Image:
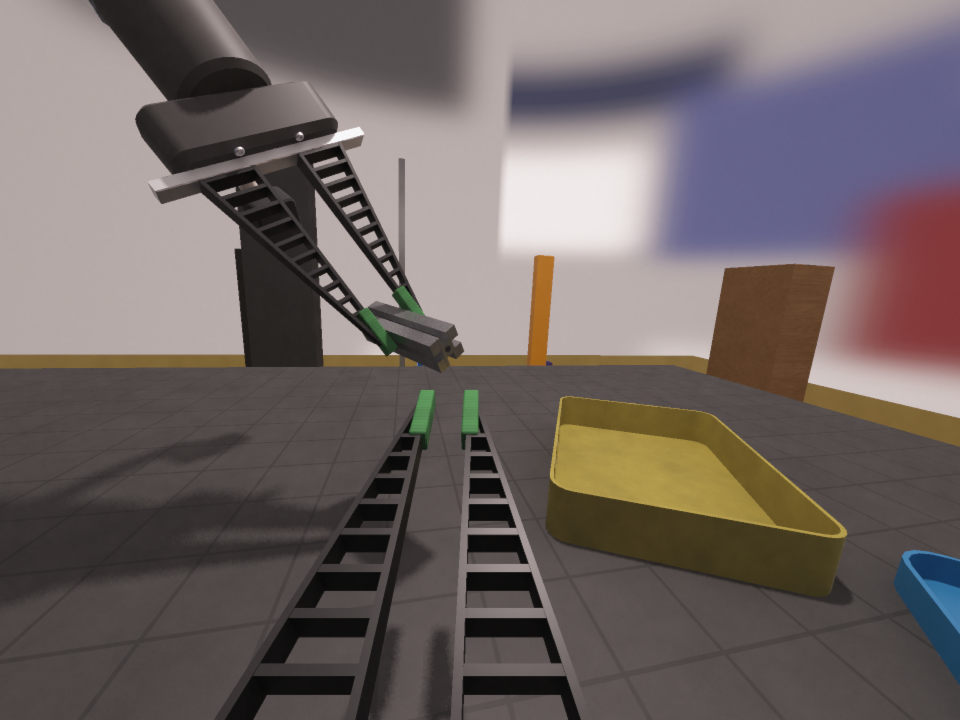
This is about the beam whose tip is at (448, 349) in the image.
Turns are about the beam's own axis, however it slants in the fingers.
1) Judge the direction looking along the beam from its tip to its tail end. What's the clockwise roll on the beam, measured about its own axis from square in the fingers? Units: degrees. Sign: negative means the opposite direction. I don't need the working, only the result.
-5

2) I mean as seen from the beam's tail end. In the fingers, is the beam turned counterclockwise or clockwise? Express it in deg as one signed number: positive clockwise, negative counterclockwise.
5

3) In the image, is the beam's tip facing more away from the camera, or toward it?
toward

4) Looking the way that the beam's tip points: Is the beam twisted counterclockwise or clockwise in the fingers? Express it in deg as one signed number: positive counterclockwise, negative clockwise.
-5
